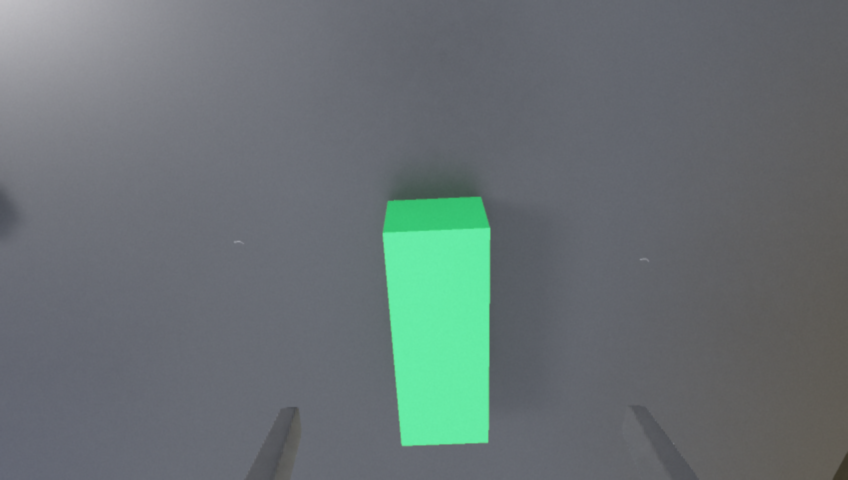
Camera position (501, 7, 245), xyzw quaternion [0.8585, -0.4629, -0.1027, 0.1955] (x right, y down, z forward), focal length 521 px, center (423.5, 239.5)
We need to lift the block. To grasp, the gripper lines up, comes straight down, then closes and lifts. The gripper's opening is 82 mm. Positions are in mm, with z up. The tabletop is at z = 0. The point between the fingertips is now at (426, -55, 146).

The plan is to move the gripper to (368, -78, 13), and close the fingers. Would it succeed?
Yes

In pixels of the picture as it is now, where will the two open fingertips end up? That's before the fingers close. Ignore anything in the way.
(339, 320) and (493, 320)

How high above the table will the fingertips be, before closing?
13 mm

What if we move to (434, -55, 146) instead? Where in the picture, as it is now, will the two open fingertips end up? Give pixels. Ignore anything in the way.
(316, 397) and (648, 395)

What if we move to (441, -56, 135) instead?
(340, 353) and (654, 352)

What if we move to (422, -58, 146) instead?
(304, 432) and (623, 430)

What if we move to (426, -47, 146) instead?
(270, 405) and (599, 403)
